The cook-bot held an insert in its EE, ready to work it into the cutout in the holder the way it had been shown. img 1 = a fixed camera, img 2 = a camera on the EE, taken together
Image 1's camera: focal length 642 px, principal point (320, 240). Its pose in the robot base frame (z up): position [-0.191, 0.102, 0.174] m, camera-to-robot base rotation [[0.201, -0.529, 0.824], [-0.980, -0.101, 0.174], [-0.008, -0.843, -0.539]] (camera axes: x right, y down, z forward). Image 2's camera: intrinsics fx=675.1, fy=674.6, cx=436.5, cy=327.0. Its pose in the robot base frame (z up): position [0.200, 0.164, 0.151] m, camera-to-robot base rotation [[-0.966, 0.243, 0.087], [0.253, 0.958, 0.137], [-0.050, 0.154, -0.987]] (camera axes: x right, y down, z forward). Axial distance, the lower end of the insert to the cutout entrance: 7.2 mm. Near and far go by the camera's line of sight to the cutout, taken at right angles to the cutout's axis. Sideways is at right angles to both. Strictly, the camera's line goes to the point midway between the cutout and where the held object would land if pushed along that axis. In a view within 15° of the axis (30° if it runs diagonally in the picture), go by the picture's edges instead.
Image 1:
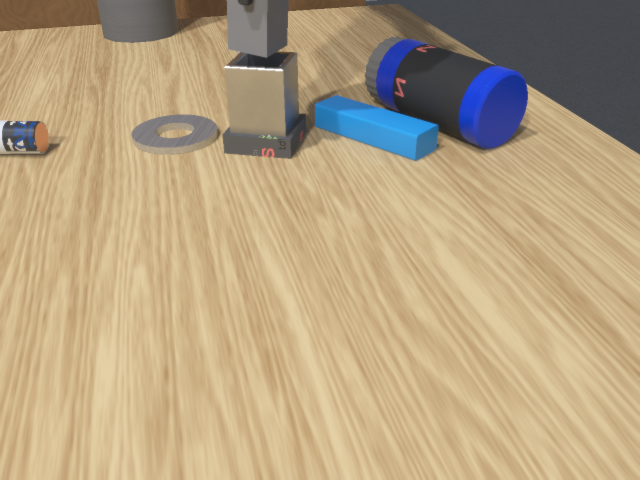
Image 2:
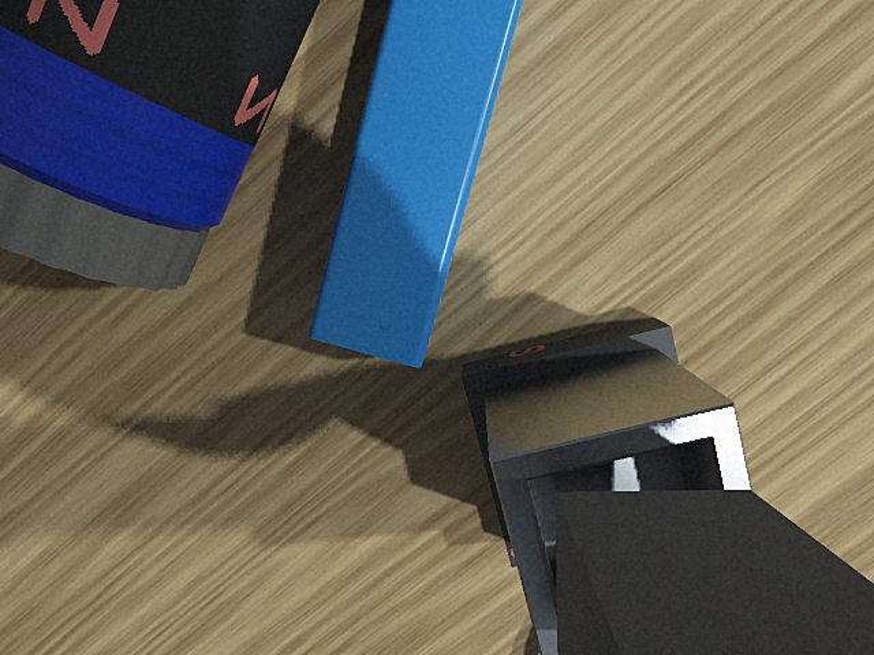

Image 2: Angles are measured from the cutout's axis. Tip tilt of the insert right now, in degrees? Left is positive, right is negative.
+2°

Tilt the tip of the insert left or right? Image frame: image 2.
Right

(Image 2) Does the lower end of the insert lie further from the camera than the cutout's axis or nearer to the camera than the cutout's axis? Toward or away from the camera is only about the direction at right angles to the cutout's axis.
Further

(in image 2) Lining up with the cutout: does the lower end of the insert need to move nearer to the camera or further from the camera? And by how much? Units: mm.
2.0 mm nearer

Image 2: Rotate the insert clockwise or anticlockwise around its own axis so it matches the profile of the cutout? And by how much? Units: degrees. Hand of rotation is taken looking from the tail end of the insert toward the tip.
13° anticlockwise

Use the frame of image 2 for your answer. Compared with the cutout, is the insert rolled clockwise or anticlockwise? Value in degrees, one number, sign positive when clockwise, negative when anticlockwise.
13

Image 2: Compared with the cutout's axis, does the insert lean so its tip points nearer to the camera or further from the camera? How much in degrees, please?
4° further
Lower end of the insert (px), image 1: (258, 47)
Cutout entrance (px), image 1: (261, 59)
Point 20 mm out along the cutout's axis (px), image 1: (260, 26)
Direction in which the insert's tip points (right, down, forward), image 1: [-0.06, 0.82, 0.57]
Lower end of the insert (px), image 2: (652, 583)
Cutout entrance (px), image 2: (636, 545)
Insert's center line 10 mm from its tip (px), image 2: (674, 620)
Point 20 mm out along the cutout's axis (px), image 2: (677, 624)
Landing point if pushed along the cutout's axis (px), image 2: (639, 558)
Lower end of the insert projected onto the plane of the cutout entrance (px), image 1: (258, 59)

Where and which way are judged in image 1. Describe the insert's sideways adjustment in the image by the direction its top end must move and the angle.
Left, 4°
